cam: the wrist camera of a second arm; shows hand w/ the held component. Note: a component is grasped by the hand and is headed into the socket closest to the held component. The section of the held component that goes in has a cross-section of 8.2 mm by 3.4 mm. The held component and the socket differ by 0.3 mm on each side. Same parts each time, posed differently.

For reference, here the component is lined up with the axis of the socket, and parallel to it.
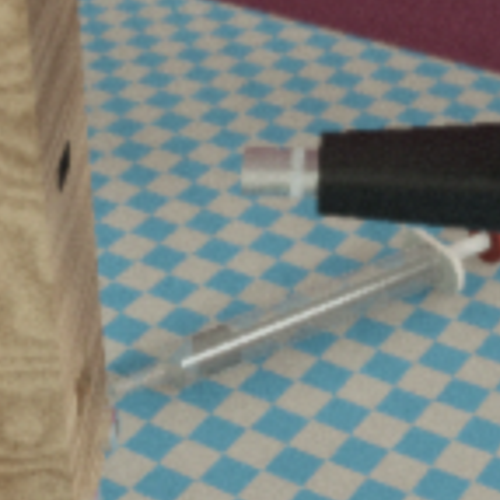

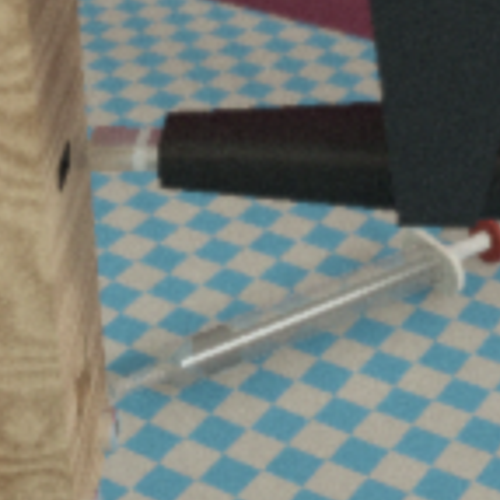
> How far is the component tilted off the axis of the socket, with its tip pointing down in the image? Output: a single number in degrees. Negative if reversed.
0

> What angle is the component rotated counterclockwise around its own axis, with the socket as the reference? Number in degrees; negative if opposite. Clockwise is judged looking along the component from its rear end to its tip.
-4

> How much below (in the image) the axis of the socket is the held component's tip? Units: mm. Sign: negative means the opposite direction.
-2

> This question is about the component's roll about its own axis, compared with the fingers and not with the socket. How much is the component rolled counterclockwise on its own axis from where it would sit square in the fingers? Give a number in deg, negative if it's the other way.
0

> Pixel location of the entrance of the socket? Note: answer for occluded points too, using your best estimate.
(64, 166)
